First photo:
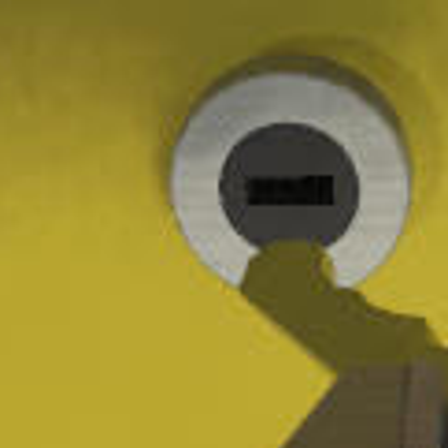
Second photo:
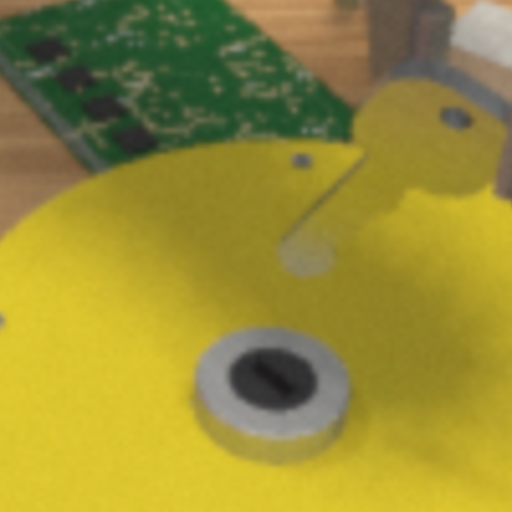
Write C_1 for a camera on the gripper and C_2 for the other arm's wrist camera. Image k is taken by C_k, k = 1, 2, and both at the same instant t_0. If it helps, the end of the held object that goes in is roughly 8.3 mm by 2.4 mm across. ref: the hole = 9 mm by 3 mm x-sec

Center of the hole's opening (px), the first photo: (289, 190)
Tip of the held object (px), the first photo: (266, 260)
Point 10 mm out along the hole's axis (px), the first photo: (280, 225)
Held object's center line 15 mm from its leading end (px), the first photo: (336, 315)
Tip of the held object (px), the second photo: (294, 266)
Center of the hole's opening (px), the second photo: (273, 378)
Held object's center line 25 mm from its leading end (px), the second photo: (373, 190)
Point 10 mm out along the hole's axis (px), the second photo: (279, 333)
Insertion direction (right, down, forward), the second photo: [-0.01, 0.73, 0.68]
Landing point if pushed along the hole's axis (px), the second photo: (279, 374)
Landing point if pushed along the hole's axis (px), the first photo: (288, 177)

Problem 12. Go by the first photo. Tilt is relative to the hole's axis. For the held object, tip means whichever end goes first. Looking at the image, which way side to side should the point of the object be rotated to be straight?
Right

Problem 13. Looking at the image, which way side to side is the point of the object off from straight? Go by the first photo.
Left

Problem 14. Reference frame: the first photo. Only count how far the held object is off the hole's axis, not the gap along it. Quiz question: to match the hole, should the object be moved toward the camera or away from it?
Away from it

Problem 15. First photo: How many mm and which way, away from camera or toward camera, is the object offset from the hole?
1.3 mm toward the camera.

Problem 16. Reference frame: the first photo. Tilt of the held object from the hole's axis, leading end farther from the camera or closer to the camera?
Farther

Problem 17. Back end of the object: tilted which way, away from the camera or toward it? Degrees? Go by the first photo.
Toward the camera, 9.2°

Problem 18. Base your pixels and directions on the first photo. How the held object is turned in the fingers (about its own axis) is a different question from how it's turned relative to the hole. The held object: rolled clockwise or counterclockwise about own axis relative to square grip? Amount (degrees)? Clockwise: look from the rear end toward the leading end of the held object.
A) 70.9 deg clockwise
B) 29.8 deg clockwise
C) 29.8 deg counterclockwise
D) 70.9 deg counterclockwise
C

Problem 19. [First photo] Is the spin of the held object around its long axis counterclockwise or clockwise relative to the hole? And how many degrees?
29.8 deg counterclockwise

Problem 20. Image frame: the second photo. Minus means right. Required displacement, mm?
0.9 mm
